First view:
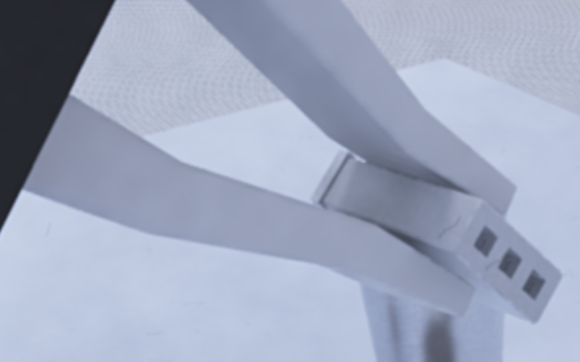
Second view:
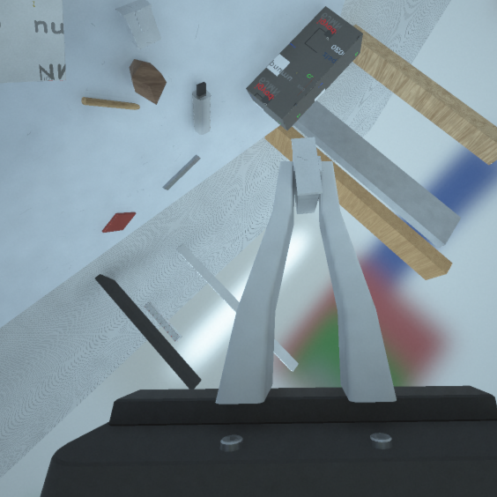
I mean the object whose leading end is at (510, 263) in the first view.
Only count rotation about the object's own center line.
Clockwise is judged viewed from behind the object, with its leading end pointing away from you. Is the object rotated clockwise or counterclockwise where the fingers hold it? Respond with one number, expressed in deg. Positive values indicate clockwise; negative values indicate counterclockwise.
-7

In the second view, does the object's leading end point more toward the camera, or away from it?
away

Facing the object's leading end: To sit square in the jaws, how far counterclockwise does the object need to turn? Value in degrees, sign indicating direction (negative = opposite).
7

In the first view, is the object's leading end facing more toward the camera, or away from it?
toward

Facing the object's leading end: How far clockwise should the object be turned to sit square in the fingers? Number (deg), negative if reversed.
-7

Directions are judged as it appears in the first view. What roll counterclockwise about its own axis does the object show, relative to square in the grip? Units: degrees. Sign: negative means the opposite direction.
-7
